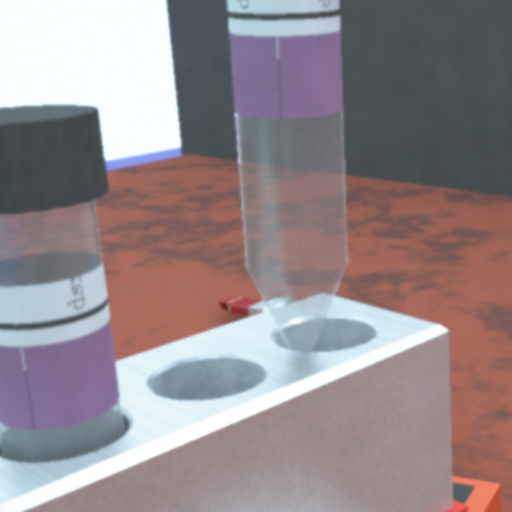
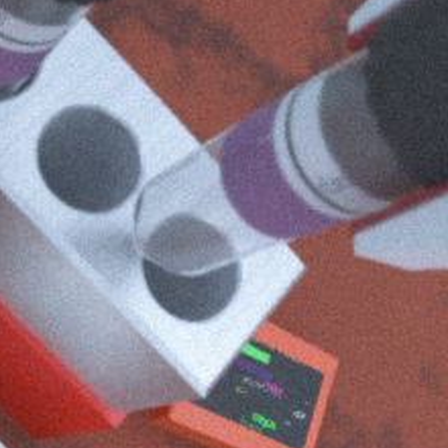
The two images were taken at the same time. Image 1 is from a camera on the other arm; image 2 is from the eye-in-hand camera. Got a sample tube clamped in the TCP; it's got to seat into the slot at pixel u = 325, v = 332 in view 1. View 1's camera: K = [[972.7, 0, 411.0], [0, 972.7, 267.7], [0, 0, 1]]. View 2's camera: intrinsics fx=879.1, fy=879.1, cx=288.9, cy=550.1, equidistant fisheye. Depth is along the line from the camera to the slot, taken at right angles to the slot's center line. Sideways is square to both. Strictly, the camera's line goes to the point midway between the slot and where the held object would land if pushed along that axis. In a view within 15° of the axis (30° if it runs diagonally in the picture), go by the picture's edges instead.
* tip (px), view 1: x=301, y=347
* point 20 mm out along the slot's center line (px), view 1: x=320, y=248
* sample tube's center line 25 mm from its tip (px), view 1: x=295, y=236
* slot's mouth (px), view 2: x=193, y=267
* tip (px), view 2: x=143, y=243
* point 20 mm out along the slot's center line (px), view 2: x=244, y=246
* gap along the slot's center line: 1.4 mm
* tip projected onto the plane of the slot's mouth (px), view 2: x=140, y=244
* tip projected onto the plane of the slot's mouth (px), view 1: x=301, y=353

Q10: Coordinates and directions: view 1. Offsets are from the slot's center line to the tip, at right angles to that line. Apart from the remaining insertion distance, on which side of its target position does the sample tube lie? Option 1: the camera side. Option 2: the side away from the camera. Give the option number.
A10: 1

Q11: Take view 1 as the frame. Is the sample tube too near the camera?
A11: Yes

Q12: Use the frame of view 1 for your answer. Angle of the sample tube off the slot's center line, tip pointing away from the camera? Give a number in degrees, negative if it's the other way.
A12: 3

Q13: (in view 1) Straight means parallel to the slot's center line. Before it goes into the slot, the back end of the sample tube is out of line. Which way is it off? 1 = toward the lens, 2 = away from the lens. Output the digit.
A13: 1

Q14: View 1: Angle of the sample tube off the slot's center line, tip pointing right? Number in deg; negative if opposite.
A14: -1

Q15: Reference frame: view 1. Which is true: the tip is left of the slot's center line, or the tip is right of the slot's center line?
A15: left

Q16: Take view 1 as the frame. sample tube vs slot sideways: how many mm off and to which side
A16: 5.5 mm, left

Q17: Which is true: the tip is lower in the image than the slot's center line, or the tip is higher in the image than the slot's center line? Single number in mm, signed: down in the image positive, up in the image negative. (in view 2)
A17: -9.3

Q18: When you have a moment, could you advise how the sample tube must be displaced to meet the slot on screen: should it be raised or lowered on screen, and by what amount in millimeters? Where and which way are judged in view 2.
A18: Lowered, 9.3 mm
